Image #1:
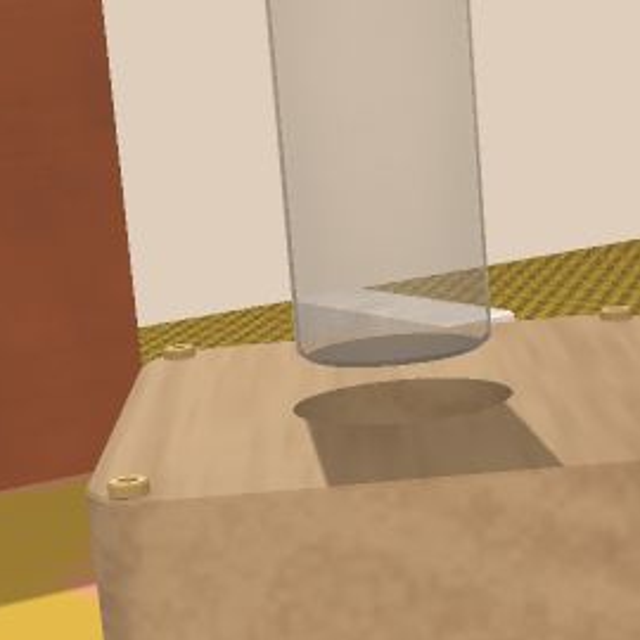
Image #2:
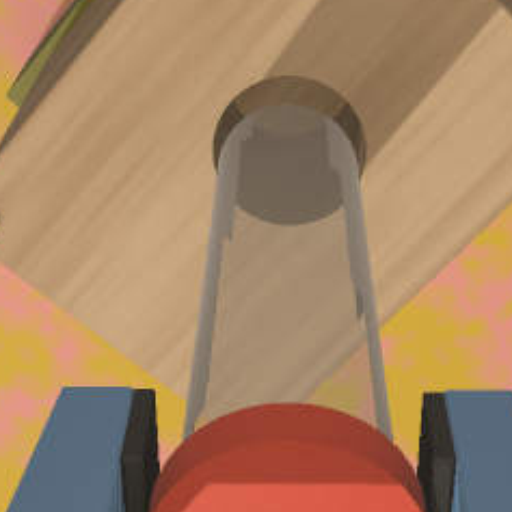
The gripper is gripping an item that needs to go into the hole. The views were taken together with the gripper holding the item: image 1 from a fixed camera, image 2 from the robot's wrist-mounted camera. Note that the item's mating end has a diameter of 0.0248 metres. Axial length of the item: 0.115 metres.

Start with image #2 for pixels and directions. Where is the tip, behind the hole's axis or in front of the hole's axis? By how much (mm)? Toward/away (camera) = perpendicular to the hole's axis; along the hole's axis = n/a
behind, 1.1 mm
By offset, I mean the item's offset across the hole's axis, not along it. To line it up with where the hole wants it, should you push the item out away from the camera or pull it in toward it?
Pull in
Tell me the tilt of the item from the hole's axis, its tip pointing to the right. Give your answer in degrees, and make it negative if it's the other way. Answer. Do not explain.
0
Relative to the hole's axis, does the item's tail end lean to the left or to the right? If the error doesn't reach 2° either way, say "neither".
neither
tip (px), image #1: (394, 349)
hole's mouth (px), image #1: (402, 400)
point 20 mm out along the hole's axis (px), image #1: (390, 243)
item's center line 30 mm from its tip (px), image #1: (375, 109)
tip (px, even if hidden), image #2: (287, 171)
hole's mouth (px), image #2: (289, 153)
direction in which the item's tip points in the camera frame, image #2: [-0.02, -0.55, 0.83]
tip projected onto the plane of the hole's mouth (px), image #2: (287, 158)
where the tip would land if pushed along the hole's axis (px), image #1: (398, 399)
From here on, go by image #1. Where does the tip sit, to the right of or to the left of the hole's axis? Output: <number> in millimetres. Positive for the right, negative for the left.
-0.5
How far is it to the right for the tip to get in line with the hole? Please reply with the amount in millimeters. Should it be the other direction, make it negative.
0.5
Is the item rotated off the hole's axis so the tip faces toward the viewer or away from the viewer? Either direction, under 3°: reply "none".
none
